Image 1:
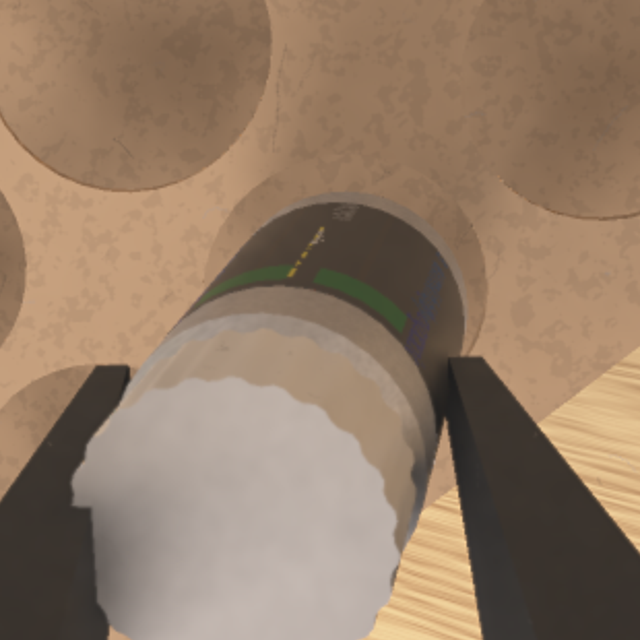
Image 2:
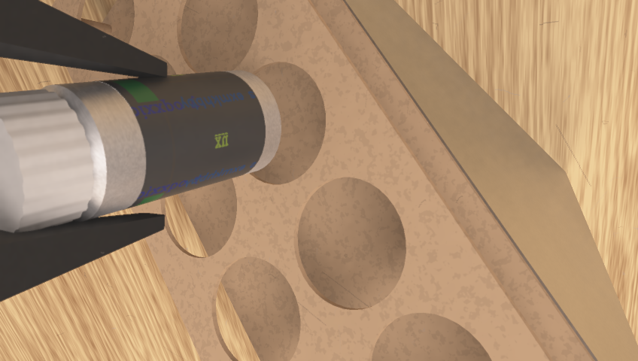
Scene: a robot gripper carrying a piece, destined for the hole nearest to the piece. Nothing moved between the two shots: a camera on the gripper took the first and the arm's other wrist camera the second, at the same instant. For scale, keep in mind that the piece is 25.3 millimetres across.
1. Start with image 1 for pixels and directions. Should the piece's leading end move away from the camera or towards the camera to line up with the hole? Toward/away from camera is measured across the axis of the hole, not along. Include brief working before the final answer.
Image 1: leading end at (348,303), hole at (344,294)
Image 2: leading end at (246,121), hole at (275,123)
Let g be the gap along the axis, d the offset away from image 1's camera, and s the offset to the right in image 1
s ≈ 0.3 mm
In image 1 it looks 1.1 mm out along the axis: 0.27 g + 0.96 d = 1.1
In image 2 it looks 7.2 mm out along the axis: 0.64 g - 0.74 d + 0.2 s = 7.2
Solving: g = 9.4 mm, d = -1.5 mm
Answer: Away
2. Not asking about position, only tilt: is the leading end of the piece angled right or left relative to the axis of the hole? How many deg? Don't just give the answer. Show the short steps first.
Leading end at (348,303)
50 mm back along its center line: (263,470)
If it were straight, that would be at (385,475)
The difference has a component of 118.9 px left
At about 12.86 px/mm, that's 118.9 / 12.86 = 9.2 mm
Its back end leans asin(9.2 / 50) = 11° that way, so its leading end points right
Answer: 11° right
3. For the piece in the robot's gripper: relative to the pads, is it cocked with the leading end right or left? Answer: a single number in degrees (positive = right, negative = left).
10
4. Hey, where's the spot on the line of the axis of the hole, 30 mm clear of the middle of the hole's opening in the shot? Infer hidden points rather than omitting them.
(361,376)
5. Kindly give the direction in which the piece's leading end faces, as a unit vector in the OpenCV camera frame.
[0.28, -0.31, 0.91]
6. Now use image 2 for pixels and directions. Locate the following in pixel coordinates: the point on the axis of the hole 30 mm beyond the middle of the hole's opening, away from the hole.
(188,114)
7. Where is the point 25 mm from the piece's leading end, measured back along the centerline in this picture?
(168,135)
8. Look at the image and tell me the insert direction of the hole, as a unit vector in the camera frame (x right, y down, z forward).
[0.57, -0.02, 0.82]
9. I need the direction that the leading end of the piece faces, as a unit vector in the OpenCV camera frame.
[0.58, -0.21, 0.79]
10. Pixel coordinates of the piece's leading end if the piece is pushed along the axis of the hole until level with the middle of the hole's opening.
(271,123)
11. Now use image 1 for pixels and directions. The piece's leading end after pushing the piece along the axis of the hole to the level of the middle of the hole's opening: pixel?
(344,281)
